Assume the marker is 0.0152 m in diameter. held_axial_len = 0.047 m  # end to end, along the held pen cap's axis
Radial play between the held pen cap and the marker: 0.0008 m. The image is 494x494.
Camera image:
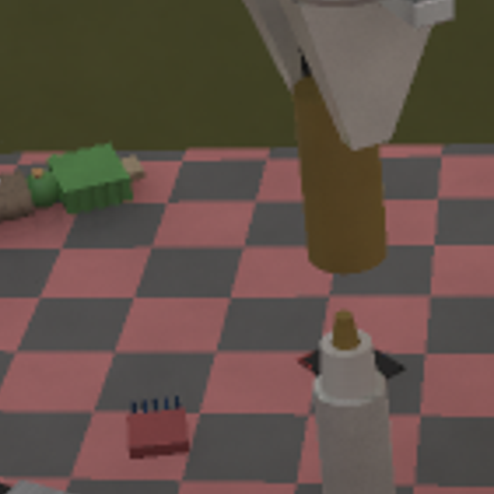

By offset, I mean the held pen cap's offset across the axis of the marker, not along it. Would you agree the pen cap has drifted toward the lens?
Yes
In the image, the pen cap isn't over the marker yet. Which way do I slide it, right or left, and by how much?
Left, 2 mm
